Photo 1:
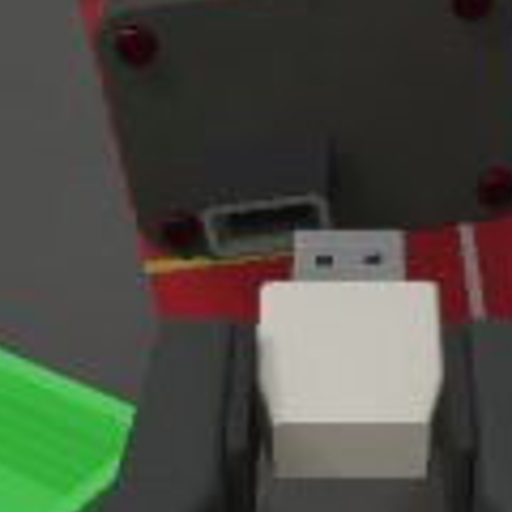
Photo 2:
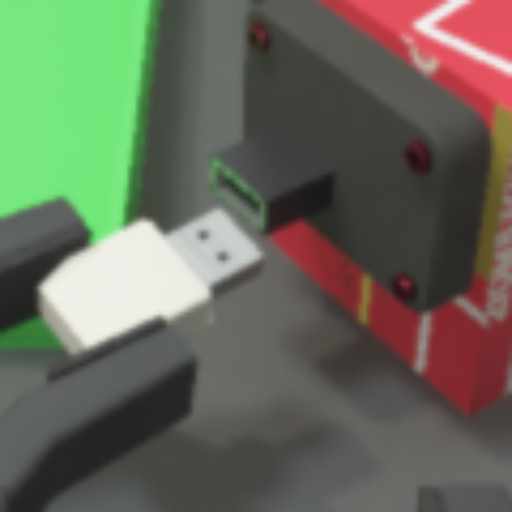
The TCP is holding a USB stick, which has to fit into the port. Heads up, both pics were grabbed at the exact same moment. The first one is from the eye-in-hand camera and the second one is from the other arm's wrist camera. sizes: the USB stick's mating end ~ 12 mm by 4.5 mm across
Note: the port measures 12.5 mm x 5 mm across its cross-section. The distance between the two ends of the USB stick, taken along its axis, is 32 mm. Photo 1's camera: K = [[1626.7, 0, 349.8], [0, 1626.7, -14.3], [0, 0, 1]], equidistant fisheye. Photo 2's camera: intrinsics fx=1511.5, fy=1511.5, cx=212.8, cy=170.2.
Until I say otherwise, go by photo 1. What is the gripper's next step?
Tilt the USB stick's back end 5° nearer to the camera, pivoting on its tip. Twist it 9° anticlockwise, as seen from its back end. Move the USB stick 9.3 mm to the left and 1.9 mm further from the camera. Then guide it straight in.
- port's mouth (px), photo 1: (267, 225)
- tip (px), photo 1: (348, 244)
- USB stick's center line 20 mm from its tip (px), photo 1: (350, 365)
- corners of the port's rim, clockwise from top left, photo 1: (210, 214), (317, 200), (324, 237), (218, 250)
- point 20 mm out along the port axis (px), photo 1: (259, 328)
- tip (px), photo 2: (241, 239)
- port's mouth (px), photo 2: (237, 195)
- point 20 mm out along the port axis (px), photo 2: (135, 240)
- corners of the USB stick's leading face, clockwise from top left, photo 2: (220, 206), (265, 255), (263, 273), (219, 224)
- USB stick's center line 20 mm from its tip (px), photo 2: (135, 296)
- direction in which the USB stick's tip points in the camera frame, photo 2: [0.82, -0.41, 0.40]
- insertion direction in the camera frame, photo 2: [0.82, -0.35, 0.46]
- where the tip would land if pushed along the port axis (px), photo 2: (272, 225)
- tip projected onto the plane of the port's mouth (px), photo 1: (348, 215)
